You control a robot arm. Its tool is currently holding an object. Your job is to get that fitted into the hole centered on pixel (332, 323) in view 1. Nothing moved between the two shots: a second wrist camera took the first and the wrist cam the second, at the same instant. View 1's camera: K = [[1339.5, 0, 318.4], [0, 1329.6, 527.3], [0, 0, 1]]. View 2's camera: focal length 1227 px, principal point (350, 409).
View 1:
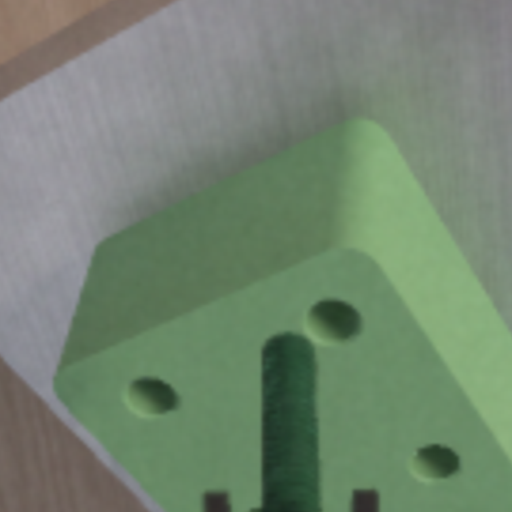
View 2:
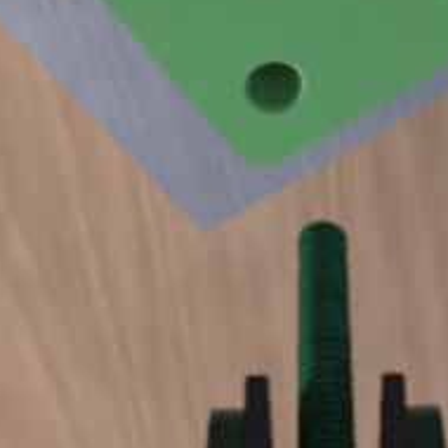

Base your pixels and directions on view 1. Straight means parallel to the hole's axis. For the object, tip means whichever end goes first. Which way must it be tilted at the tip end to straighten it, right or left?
right
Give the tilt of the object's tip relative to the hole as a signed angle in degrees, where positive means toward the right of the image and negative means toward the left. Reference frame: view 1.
-6°
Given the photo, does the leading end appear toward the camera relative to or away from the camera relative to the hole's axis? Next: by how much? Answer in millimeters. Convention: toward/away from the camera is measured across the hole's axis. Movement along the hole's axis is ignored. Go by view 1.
toward, 9.2 mm
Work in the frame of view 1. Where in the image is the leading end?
(288, 351)
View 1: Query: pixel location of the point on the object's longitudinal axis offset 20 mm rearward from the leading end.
(290, 484)
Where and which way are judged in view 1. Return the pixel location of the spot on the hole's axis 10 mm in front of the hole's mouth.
(326, 377)
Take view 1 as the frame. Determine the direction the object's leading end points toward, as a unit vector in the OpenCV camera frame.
[-0.03, -0.75, 0.66]
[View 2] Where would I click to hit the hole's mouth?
(275, 87)
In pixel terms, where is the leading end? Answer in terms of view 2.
(322, 238)
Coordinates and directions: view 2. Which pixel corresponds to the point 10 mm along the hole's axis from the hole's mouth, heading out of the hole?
(282, 138)
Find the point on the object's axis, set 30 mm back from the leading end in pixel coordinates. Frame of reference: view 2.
(325, 432)
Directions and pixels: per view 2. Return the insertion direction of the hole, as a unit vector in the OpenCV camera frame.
[-0.13, -0.75, 0.65]
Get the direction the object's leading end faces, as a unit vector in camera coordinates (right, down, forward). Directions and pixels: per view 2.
[-0.03, -0.75, 0.66]
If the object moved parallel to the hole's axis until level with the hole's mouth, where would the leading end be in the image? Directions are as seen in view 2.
(307, 150)
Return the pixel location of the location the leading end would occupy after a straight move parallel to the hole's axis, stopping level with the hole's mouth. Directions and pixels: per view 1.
(301, 257)
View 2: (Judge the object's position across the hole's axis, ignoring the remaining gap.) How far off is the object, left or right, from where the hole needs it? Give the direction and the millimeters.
2.7 mm right
